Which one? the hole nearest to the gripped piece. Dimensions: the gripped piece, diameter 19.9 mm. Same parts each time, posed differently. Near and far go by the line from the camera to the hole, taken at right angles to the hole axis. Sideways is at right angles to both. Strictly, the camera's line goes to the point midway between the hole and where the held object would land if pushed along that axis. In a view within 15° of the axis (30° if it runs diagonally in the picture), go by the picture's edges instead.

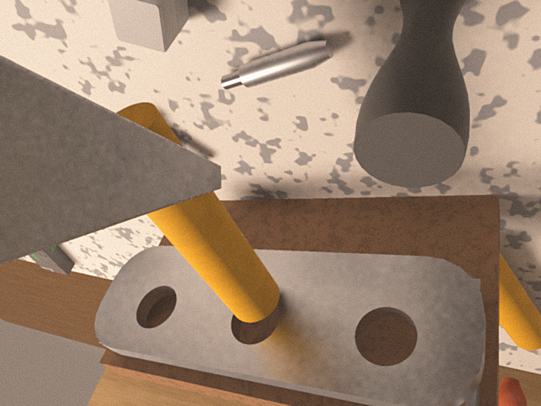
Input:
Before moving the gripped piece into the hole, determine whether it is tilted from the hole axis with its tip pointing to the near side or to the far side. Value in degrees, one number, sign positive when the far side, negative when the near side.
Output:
-1
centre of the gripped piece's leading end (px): [255, 298]
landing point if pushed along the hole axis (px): [259, 303]

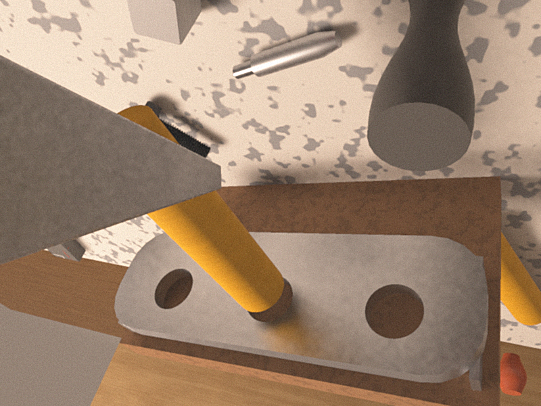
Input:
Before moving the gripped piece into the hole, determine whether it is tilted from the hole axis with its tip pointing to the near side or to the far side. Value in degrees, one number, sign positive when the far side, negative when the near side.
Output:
0
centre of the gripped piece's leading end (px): [260, 288]
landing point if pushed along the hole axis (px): [269, 297]

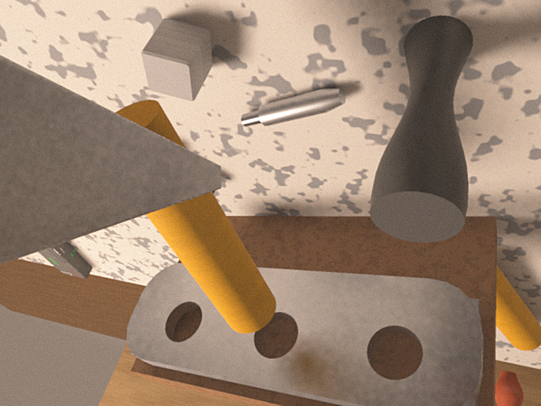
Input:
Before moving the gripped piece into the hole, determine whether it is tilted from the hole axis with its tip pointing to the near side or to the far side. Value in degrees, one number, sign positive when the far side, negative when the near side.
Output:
-5
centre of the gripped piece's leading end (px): [251, 309]
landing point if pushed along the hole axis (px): [279, 337]

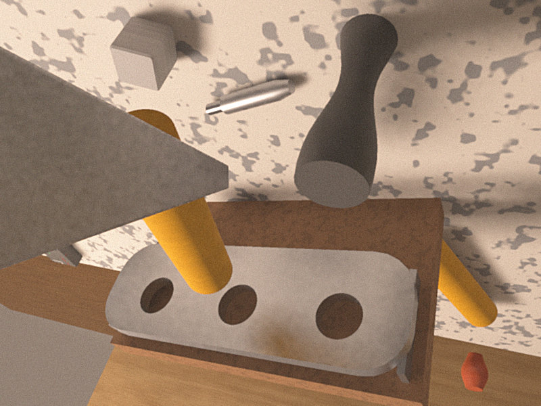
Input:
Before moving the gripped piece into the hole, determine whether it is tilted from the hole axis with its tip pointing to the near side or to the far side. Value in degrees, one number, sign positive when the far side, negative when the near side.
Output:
19
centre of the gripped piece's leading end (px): [208, 271]
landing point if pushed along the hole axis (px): [242, 304]

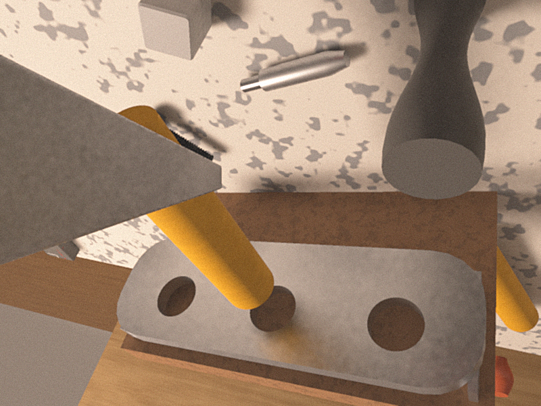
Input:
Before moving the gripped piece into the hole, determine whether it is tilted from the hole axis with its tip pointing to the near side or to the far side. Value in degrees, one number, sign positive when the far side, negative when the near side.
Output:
2
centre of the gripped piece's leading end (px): [250, 285]
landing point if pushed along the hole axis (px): [264, 301]

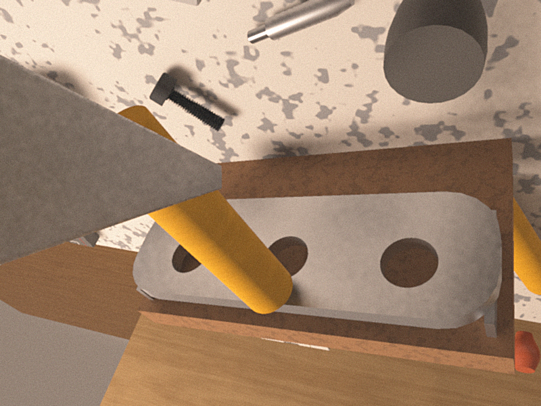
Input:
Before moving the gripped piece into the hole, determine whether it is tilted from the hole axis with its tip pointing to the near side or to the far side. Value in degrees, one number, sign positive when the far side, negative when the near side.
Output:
-2
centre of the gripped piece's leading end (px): [269, 289]
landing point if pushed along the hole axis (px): [274, 294]

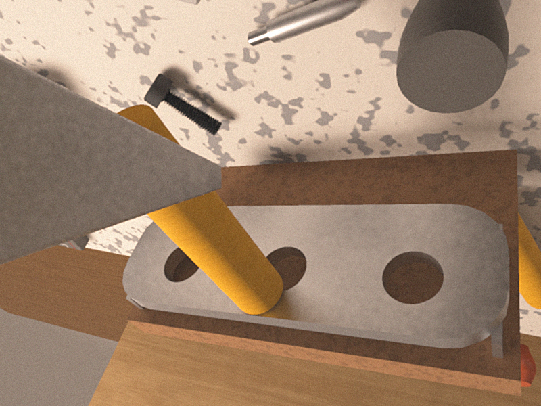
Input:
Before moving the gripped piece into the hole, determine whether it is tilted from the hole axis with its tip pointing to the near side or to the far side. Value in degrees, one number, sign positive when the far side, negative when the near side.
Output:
0
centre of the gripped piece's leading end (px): [259, 290]
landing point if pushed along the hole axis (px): [260, 291]

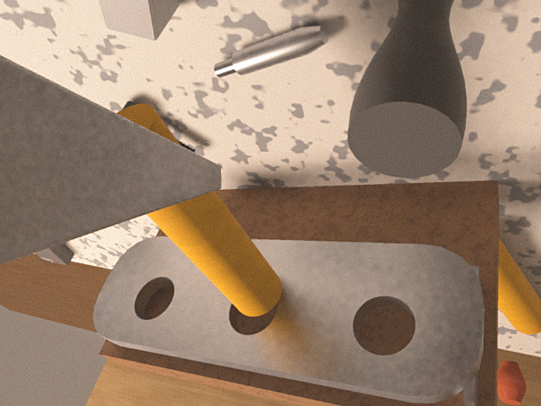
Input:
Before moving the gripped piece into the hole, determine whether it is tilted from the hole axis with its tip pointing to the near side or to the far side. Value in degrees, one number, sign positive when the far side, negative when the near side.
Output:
-1
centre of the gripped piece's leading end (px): [258, 292]
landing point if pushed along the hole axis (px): [258, 293]
